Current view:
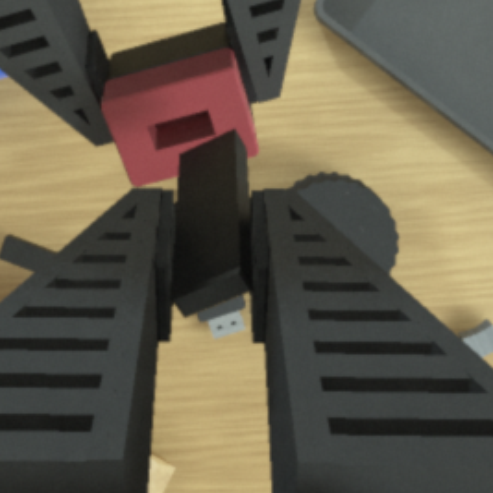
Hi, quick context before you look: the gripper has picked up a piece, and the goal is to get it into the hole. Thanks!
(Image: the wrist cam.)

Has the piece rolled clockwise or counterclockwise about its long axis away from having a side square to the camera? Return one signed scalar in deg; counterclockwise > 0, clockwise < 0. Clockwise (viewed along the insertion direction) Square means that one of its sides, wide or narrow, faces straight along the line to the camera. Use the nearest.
29

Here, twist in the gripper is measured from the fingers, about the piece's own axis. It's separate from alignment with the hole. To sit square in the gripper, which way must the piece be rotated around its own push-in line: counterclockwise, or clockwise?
It must be rotated clockwise, by 29 degrees.

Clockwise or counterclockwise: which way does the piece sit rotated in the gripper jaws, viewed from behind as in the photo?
Counterclockwise

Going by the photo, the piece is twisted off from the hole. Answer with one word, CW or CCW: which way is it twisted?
CCW

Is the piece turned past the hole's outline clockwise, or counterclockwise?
counterclockwise

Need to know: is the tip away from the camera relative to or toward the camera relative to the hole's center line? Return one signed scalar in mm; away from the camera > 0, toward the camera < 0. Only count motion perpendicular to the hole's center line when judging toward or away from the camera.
-1.9

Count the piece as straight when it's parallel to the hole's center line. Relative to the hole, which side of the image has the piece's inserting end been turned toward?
Right

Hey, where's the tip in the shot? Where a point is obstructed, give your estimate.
[213, 149]

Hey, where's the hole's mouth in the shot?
[181, 130]

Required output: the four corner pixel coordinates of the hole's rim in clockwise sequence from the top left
[146, 126], [208, 109], [216, 134], [155, 151]

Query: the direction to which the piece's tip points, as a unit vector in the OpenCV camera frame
[0.01, -0.52, 0.86]

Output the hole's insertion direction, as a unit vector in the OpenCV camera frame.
[-0.03, -0.51, 0.86]

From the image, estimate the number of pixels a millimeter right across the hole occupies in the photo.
5.4

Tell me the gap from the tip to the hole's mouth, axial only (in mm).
11.0

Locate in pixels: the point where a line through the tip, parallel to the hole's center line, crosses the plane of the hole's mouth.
[210, 120]

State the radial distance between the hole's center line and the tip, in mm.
5.8
